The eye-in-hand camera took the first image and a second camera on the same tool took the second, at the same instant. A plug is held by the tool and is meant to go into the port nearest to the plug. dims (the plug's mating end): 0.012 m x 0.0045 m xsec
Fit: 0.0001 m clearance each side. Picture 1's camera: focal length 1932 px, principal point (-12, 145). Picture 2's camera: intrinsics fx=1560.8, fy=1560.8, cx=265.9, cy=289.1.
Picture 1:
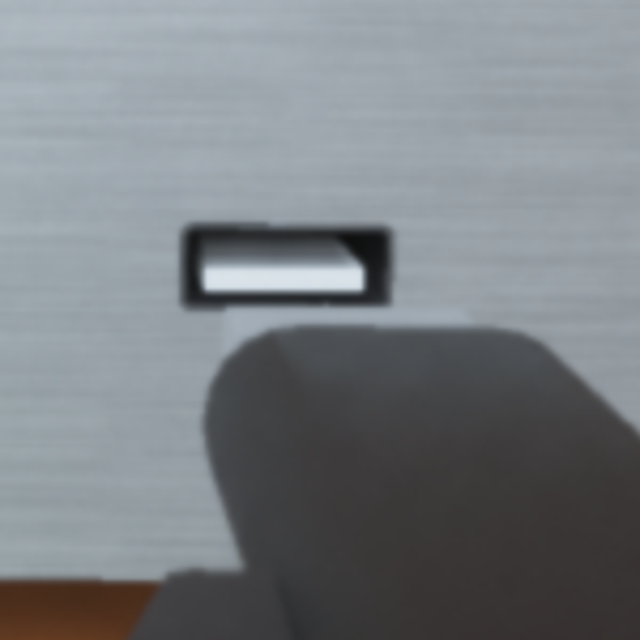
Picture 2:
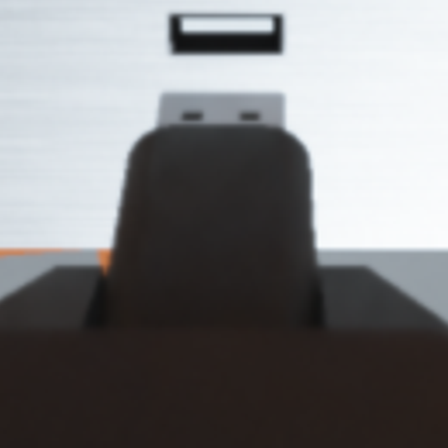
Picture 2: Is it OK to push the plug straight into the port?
Yes. It's lined up and straight, so slide it straight in.
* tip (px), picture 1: (341, 349)
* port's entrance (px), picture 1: (286, 267)
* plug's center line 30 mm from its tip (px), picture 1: (489, 571)
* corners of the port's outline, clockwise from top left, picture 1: (186, 228), (388, 230), (385, 306), (184, 304)
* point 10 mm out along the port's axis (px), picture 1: (312, 305)
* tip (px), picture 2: (222, 112)
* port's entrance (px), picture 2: (226, 35)
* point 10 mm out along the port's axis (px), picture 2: (224, 71)
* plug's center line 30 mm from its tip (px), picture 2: (213, 267)
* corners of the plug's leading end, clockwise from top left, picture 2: (159, 91), (285, 91), (285, 134), (160, 134)
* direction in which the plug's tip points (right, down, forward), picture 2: [0.00, -0.51, 0.86]
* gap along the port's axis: 19.8 mm
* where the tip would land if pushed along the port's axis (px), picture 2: (227, 35)
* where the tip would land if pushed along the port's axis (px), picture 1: (285, 266)
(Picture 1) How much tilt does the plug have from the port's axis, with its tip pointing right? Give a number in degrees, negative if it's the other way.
0
